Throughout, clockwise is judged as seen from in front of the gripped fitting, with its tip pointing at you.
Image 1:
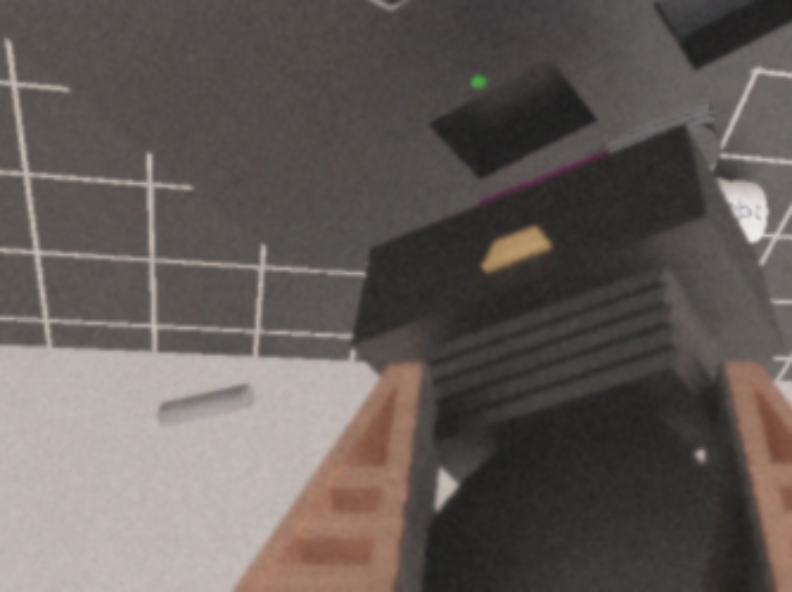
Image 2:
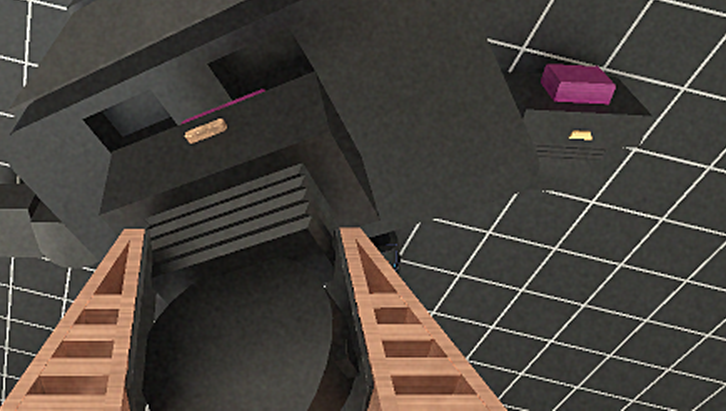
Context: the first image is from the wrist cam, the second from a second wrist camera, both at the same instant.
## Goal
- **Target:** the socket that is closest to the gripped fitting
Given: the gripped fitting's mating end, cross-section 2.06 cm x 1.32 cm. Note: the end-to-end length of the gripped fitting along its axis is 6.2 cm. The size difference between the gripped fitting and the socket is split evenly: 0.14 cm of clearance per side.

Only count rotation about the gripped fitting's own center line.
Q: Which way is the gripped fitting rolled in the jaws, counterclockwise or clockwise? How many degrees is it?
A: clockwise, 27 deg
